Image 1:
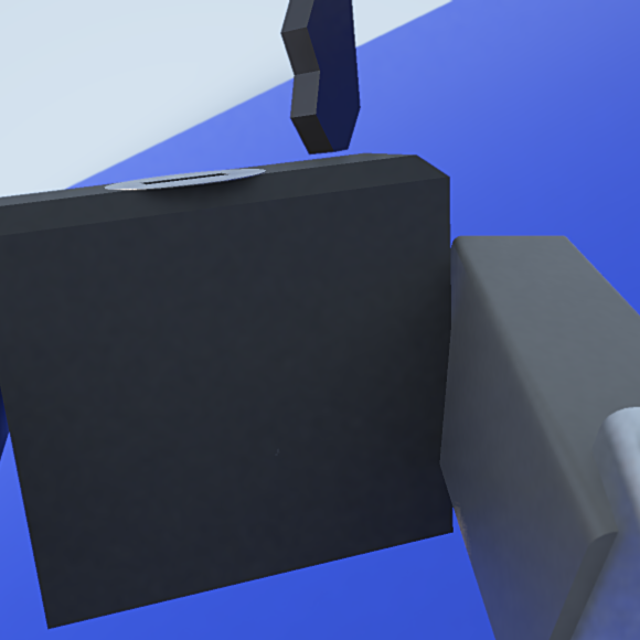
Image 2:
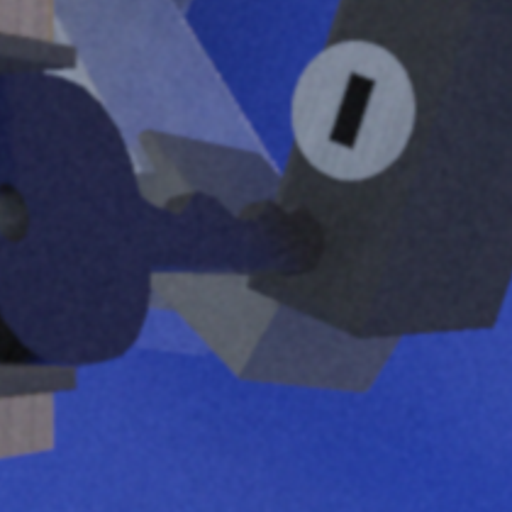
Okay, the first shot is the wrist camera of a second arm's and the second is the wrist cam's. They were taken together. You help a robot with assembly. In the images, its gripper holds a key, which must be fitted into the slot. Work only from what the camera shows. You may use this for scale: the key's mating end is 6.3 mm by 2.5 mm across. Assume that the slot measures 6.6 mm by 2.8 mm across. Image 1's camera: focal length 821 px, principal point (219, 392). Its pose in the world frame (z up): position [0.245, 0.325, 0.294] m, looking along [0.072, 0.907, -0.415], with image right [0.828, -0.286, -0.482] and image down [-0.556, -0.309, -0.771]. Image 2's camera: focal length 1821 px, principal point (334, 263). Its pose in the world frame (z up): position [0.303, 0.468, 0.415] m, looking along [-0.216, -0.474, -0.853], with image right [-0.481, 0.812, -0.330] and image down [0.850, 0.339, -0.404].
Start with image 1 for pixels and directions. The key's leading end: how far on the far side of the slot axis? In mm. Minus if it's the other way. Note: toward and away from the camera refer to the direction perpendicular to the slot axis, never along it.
4

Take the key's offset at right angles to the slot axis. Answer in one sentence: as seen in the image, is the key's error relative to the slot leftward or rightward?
Its error is rightward.

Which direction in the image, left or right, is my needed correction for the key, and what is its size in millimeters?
Left, 11 mm

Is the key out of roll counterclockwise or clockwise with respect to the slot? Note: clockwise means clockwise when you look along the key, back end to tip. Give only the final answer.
counterclockwise

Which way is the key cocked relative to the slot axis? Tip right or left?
right
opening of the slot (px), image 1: (185, 179)
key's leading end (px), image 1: (328, 152)
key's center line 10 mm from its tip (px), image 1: (316, 16)
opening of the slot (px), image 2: (352, 110)
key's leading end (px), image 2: (311, 239)
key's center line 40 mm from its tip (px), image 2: (49, 221)
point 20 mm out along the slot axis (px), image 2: (234, 92)
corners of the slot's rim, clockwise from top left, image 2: (351, 70), (376, 80), (353, 150), (328, 140)
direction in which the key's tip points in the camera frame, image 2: [0.45, 0.02, 0.89]
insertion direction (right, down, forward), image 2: [0.48, 0.00, 0.88]
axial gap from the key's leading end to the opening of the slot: 1 mm
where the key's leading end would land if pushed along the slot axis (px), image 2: (315, 239)
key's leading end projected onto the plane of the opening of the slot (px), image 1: (329, 161)
